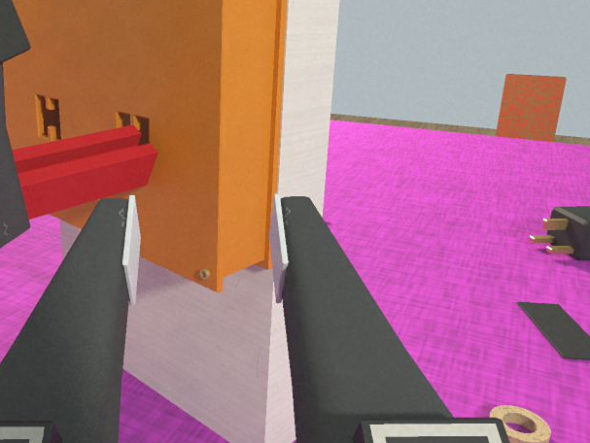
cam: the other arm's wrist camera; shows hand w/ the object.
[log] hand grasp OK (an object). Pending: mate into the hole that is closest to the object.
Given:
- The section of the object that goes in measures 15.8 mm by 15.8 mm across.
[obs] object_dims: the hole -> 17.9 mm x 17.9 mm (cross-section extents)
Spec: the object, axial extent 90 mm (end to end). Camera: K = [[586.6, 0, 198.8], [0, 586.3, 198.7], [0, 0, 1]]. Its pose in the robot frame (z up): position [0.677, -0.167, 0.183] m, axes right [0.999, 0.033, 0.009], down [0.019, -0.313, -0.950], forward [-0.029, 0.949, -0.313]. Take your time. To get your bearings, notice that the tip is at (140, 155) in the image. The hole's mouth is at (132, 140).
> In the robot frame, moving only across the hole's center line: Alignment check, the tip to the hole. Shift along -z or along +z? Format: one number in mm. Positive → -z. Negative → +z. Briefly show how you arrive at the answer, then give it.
Move toward the bottom of the picture ≈ -5.8 mm, along [0.21, -0.20, -0.96]
Move to the far side ≈ 3.7 mm, along [-0.69, 0.66, -0.29]
z: -5.8 × -0.96 + 3.7 × -0.29 = 4.5 mm
=> -4.5
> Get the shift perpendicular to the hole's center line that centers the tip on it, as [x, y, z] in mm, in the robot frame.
[-3.8, 3.6, 4.5]
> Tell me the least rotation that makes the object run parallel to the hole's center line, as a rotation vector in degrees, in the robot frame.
[-2, 2, 2]
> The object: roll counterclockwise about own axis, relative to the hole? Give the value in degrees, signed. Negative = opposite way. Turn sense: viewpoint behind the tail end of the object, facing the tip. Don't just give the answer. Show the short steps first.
Across its tip, its midline runs from (128, 141) to (152, 169)
Matched to the hole, that would run from (127, 151) to (153, 159)
So it's rolled about 29° clockwise
=> -29
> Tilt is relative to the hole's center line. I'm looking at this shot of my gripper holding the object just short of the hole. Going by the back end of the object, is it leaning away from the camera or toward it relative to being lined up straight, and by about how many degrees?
Away from the camera, 3°
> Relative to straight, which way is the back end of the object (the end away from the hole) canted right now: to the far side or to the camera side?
Far side
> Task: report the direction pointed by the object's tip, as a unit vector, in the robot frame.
[0.72, 0.69, 0.05]
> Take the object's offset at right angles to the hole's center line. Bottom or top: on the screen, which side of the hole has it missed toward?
bottom
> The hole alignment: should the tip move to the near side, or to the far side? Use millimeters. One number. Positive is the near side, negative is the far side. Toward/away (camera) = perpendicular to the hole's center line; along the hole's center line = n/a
-3.7
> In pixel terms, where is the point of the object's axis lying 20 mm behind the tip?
(92, 167)
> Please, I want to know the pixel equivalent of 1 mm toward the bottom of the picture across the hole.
2.8
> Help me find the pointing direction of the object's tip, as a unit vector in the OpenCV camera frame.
[0.74, -0.25, 0.62]
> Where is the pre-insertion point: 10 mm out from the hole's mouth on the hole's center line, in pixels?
(110, 144)
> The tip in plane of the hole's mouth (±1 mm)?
Yes
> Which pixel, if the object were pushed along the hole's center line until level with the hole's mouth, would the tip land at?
(141, 154)
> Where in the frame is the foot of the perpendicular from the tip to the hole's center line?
(130, 140)
